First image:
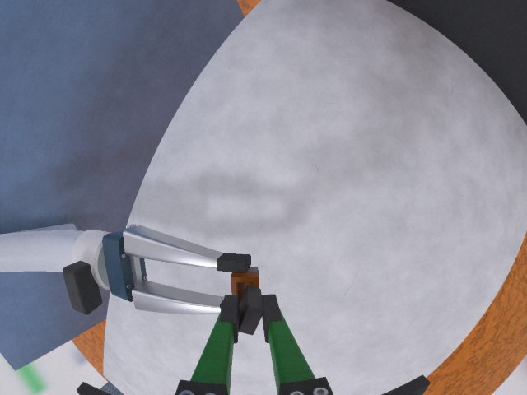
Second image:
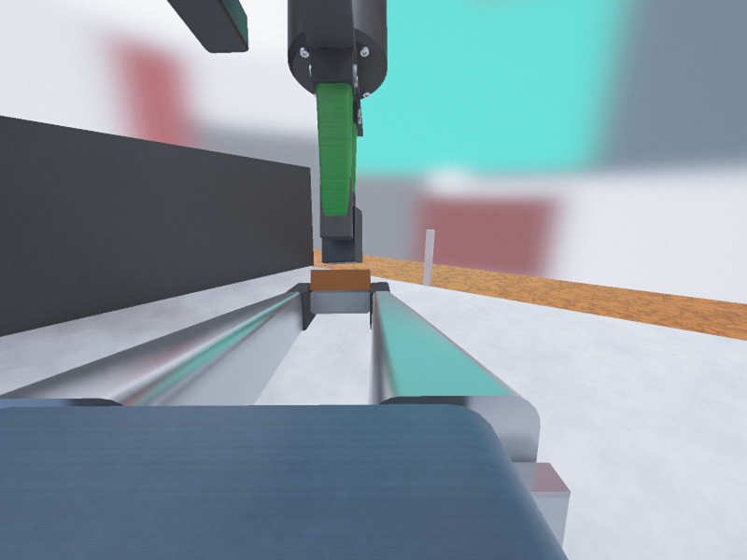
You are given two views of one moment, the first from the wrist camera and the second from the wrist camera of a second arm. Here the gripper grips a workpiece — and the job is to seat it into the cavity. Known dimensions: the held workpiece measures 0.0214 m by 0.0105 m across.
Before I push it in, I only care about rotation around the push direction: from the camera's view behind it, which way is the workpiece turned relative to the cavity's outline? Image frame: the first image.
Clockwise
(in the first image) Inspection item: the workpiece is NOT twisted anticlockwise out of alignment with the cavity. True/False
True
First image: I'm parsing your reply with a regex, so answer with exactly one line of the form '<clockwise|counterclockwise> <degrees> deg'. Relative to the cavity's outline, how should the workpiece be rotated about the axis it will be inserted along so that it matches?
counterclockwise 20 deg
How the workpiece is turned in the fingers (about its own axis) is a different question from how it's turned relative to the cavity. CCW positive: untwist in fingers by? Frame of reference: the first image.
+20°
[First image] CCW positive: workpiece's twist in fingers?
-20°
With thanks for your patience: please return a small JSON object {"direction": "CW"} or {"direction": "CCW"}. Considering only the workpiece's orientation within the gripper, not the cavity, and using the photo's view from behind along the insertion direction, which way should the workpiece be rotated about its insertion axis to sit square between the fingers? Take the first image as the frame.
{"direction": "CCW"}
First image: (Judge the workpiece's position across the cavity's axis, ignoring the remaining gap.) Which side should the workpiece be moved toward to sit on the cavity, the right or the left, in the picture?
left
